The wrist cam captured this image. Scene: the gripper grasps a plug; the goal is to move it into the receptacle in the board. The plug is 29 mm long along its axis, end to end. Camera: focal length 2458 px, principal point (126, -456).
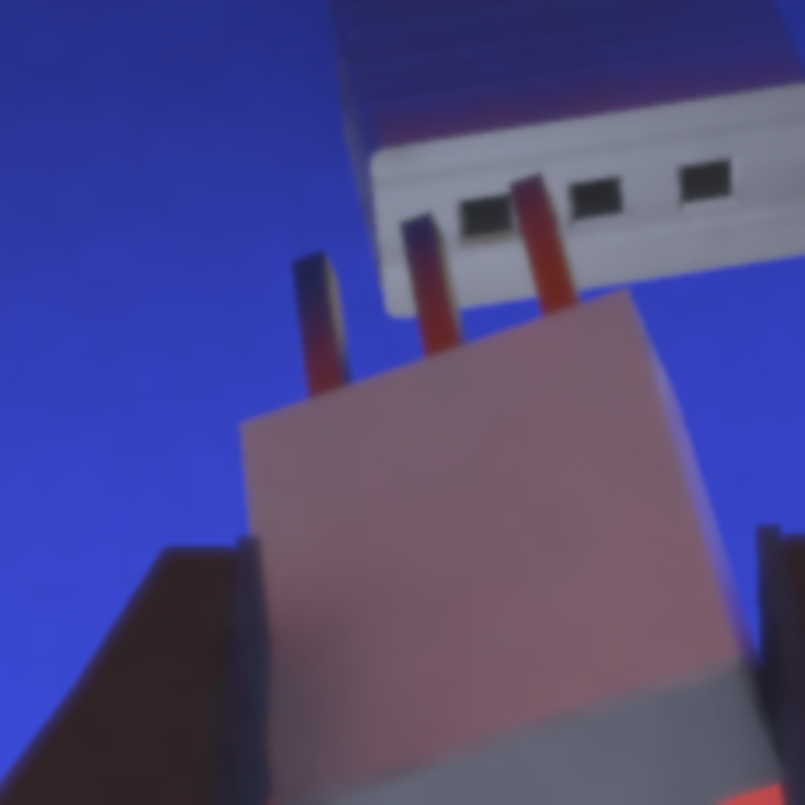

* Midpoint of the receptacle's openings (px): (599, 202)
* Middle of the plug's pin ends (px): (421, 229)
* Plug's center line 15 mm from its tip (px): (473, 485)
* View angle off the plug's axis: 39.6 degrees
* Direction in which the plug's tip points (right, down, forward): [-0.02, -0.40, 0.92]
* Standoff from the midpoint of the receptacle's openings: 3.0 mm
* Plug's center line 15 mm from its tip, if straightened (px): (495, 503)
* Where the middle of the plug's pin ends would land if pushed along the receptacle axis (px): (408, 183)
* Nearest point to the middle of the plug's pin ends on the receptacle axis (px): (616, 249)

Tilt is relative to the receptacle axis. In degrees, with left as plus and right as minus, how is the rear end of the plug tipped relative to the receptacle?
+2.2°

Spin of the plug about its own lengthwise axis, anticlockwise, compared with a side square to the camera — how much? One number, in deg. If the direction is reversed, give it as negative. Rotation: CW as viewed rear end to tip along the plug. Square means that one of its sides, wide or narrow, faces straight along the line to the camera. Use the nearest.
11.5

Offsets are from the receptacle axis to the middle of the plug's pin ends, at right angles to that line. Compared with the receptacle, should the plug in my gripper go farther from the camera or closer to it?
It should go farther from the camera.

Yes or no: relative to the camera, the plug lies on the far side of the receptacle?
No

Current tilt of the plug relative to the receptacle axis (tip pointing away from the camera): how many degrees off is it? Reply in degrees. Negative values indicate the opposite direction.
4.6

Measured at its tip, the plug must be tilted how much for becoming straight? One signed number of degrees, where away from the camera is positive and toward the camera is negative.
-4.6°

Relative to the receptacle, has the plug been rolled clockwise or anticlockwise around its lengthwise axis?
Anticlockwise

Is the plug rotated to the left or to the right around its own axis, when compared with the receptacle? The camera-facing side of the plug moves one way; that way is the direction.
Left

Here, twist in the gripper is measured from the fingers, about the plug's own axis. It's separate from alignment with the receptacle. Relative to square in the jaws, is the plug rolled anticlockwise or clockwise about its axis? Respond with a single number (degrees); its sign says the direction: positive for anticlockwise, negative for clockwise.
16.9
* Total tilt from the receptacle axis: 5.1 degrees
